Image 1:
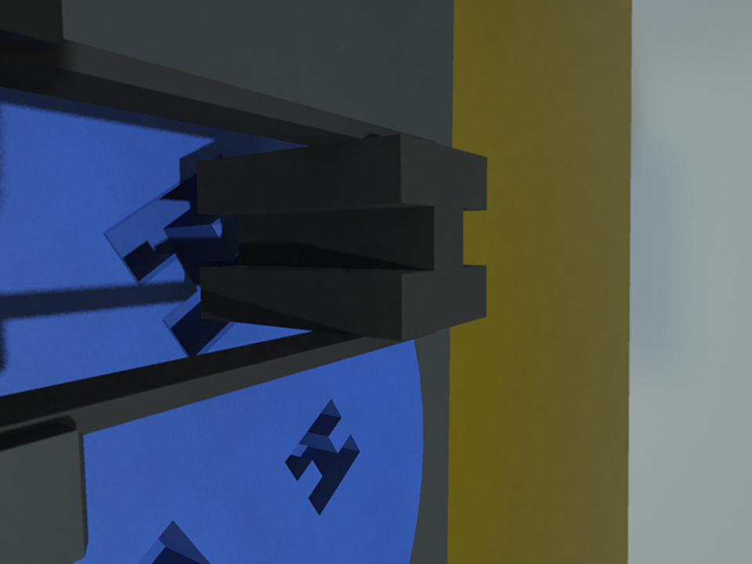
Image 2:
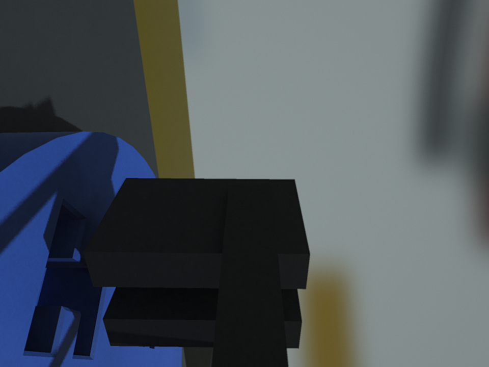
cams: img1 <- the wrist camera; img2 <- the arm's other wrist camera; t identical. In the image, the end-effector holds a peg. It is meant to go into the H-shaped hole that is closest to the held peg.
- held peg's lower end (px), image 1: (257, 240)
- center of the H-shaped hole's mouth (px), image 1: (207, 256)
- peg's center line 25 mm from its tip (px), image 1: (336, 239)
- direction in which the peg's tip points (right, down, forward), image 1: [-0.82, -0.04, 0.57]
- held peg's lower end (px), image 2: (118, 257)
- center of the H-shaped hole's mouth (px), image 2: (79, 285)
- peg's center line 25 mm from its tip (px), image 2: (202, 258)
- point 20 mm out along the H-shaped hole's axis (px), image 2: (148, 285)
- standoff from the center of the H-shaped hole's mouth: 9.6 mm
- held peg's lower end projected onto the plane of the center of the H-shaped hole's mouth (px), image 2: (87, 257)
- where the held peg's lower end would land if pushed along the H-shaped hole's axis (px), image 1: (231, 241)
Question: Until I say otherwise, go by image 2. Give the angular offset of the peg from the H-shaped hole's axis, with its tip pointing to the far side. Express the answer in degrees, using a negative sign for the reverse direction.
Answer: -2
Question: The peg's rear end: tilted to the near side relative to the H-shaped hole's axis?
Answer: no
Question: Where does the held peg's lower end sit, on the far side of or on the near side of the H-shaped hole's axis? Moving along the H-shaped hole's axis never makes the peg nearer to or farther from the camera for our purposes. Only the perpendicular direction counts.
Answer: far side
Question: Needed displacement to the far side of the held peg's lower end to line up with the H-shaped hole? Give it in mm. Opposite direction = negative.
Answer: -3.0
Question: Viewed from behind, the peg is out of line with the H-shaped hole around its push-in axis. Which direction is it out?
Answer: Clockwise
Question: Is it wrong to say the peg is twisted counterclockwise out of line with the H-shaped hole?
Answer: Yes
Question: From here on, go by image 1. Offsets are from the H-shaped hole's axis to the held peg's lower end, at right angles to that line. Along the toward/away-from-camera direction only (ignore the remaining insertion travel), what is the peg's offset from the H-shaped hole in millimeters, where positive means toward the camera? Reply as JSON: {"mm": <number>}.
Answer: {"mm": -7.8}
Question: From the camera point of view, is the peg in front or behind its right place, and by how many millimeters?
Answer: Behind, 7.8 mm
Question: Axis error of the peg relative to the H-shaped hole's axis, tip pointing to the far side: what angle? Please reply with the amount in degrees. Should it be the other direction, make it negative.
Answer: -1
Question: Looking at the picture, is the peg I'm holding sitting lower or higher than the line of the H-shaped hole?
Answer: higher
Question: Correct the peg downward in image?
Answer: Yes
